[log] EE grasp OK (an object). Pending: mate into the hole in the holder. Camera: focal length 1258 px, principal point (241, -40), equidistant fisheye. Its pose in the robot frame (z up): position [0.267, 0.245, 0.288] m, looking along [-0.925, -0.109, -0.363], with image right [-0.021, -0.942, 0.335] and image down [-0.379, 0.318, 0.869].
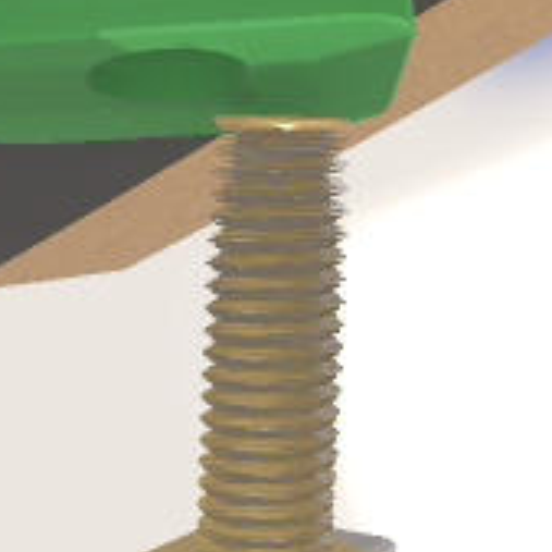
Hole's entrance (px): (167, 76)
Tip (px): (282, 116)
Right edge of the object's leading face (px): (351, 119)
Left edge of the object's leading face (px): (214, 113)
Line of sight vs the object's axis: 90 degrees
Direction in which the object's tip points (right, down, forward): [0.04, -0.99, 0.13]
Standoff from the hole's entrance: 2.7 mm
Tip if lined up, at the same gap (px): (168, 108)
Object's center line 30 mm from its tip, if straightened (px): (311, 479)
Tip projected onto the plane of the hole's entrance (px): (280, 85)
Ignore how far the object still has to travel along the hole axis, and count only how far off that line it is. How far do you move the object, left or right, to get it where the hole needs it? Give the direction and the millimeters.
9.3 mm left
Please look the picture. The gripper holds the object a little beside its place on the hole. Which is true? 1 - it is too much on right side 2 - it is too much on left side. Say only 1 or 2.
1
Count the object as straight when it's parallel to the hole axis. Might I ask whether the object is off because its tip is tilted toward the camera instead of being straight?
Yes
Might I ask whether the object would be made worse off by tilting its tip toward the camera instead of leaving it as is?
Yes
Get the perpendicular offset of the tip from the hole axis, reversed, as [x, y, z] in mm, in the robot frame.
[4.4, 8.8, -2.6]
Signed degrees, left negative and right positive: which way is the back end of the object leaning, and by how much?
-6°
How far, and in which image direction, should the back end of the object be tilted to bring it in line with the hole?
6° to the right
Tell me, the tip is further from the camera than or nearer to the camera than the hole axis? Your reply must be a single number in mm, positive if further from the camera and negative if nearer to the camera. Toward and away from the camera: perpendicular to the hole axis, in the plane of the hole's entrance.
4.3
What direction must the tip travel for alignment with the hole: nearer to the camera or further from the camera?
Nearer
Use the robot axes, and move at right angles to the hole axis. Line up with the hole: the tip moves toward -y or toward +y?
+y
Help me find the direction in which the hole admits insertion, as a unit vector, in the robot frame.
[-0.02, -0.27, -0.96]
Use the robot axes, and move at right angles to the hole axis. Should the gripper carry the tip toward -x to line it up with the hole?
No
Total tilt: 17 degrees
